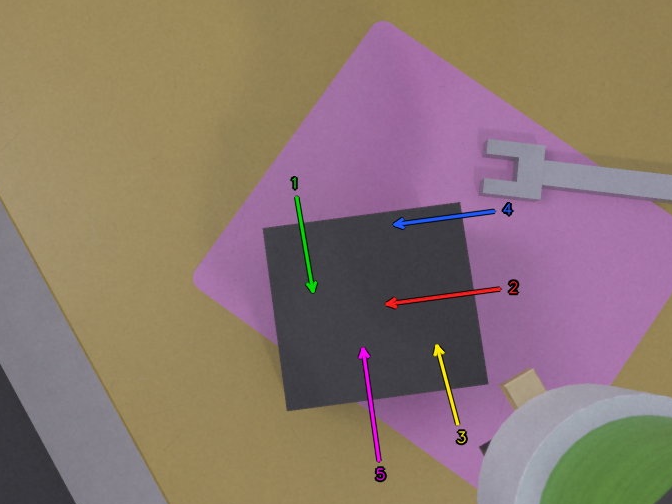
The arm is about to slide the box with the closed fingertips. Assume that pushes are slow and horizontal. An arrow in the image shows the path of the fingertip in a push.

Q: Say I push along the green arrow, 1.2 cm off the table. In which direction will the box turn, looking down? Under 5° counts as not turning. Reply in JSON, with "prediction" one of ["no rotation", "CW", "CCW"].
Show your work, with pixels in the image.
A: The push goes from (296, 197) to (312, 291).
In the image, it goes mostly down.
The center of mass is at (365, 307). Projected to the push's height, it's at (359, 308).
The push's line passes left of the center of mass.
Pushing down, left of the center of mass, turns it counterclockwise.
Answer: {"prediction": "CCW"}
